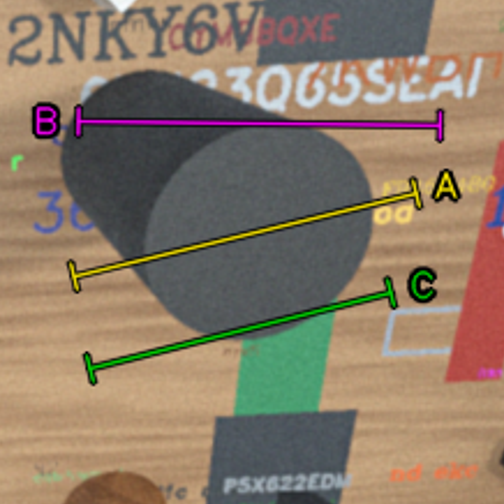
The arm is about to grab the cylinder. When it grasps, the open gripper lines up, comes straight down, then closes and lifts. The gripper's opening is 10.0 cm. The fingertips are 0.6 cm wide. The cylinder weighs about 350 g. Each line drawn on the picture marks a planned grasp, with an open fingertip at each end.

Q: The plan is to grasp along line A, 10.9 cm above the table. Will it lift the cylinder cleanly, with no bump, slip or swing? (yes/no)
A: yes
